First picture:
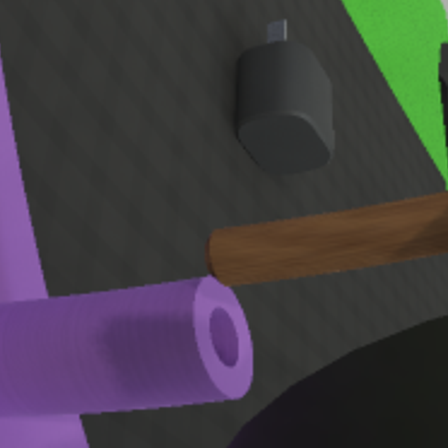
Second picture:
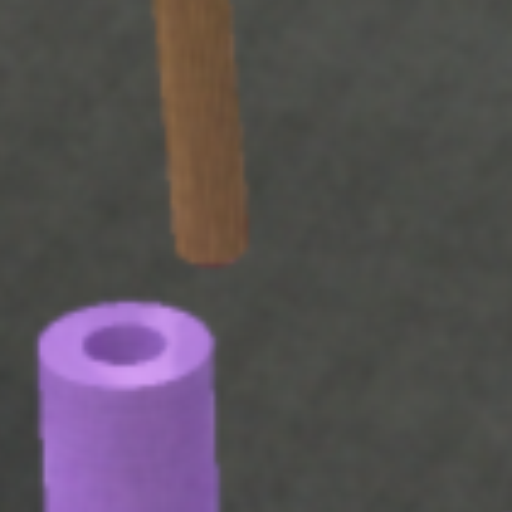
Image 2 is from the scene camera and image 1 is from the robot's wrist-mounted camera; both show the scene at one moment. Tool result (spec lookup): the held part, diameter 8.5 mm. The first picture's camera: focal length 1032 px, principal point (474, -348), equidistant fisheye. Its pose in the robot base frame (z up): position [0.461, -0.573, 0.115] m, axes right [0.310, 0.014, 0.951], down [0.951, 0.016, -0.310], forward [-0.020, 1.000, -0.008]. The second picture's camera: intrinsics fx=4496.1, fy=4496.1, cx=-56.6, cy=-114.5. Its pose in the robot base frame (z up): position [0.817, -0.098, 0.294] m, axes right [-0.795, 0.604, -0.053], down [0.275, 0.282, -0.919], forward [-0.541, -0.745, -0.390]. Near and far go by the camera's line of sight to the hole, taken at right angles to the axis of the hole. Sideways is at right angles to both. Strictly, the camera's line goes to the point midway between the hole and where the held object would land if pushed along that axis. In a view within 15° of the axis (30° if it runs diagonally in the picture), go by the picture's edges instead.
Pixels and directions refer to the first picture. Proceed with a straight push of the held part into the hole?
Not yet. Swing the held part's back end 3.0° up in the image and 2.1° toward the camera, pivoting on its leading end. Shift the held part 11.9 mm down in the image and 9.4 mm away from the camera. Then slide it straight in.
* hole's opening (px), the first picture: (224, 337)
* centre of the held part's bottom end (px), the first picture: (212, 258)
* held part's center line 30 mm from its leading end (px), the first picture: (420, 227)
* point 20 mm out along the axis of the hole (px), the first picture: (351, 315)
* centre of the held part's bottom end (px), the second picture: (213, 255)
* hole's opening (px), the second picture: (124, 344)
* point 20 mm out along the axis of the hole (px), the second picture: (118, 185)
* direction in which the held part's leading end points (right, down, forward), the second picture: [0.10, 0.90, 0.43]
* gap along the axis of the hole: 5.1 mm
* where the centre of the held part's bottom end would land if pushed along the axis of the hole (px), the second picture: (214, 295)
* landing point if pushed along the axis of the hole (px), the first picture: (180, 264)
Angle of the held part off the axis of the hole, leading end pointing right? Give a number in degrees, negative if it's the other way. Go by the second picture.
2.6
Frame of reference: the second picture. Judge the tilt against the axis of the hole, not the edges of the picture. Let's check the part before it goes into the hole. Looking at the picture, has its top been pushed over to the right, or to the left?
Left
